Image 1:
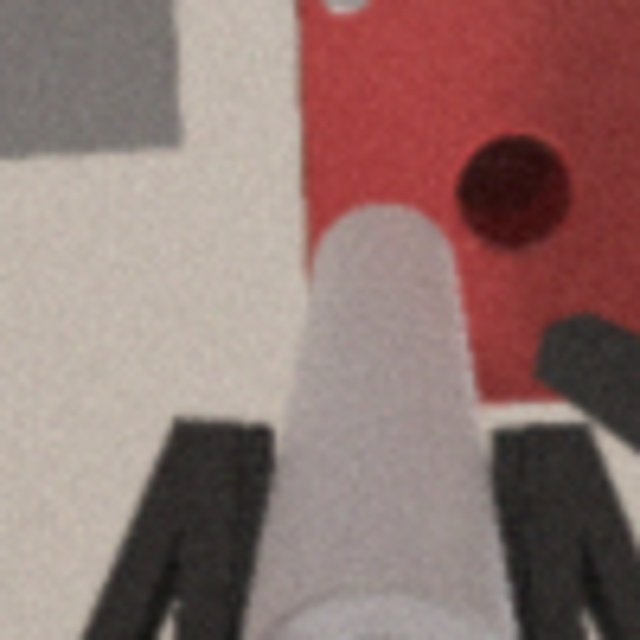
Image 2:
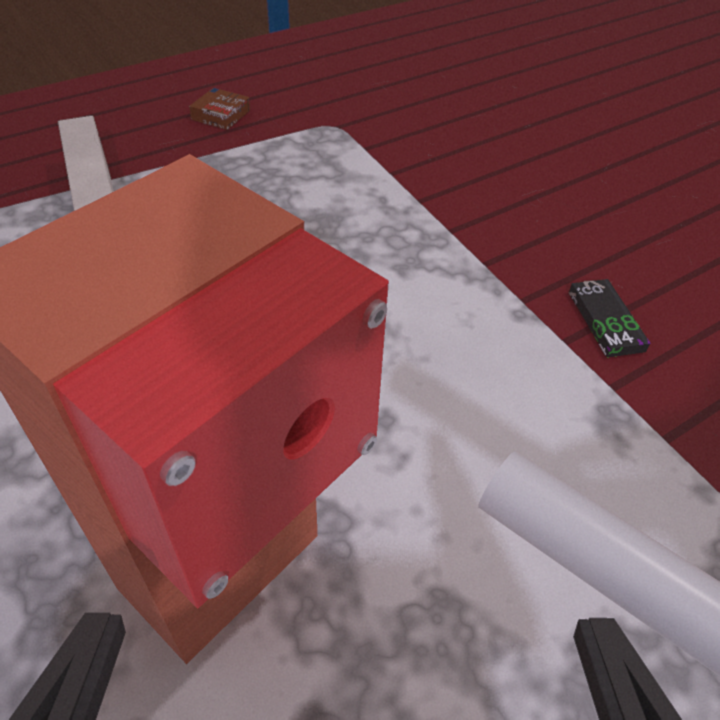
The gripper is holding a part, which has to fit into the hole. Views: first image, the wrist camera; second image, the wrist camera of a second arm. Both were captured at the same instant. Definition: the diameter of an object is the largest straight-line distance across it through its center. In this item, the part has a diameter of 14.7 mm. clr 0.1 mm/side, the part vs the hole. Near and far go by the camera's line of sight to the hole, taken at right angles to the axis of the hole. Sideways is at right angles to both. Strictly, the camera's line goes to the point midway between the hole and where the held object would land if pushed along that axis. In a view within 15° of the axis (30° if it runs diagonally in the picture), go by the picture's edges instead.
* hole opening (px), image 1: x=515, y=193
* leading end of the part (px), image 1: x=383, y=272
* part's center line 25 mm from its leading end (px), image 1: x=383, y=329
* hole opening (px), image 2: x=309, y=429
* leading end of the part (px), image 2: x=497, y=479
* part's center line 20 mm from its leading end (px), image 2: x=581, y=535
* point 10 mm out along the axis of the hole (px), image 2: x=342, y=453
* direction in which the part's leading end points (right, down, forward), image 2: [-0.77, -0.50, 0.40]
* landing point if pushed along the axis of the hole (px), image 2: x=360, y=384
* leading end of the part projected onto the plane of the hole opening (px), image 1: x=374, y=201
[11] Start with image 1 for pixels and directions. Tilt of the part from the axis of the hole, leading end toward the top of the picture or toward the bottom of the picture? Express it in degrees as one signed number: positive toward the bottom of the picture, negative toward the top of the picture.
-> +1
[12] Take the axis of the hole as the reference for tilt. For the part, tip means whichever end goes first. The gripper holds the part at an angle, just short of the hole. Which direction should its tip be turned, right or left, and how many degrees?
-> Left, 2 degrees
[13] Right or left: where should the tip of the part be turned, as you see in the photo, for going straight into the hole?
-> left
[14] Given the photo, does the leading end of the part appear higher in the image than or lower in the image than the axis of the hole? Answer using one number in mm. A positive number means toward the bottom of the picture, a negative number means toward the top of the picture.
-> +0.9
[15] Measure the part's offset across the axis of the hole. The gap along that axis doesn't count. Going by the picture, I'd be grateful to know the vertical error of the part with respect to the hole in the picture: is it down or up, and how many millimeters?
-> Down, 0.9 mm
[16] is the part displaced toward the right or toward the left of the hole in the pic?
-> toward the left
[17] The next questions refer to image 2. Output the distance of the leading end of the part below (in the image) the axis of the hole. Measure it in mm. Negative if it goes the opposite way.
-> -15.4
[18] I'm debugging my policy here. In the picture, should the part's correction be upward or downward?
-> Downward
